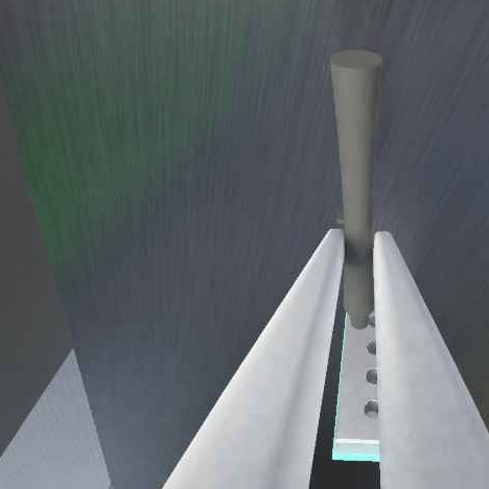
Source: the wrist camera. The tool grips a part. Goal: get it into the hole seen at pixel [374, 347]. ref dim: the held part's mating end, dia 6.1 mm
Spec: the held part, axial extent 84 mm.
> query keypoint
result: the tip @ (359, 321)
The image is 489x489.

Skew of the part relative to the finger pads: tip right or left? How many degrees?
right, 3°
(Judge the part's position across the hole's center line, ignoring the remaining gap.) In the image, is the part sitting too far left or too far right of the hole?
Left
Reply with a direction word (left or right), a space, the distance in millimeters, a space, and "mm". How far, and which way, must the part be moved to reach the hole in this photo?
right 6 mm
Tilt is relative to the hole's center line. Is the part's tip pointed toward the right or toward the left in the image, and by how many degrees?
Toward the right, 2°
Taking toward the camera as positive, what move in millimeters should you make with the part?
-20 mm
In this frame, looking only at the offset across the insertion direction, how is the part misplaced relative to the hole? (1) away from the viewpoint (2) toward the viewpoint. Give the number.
2
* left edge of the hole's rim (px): (366, 346)
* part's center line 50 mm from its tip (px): (358, 199)
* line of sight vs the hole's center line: 31°
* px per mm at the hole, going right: 2.3
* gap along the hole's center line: 47 mm
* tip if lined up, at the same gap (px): (381, 275)
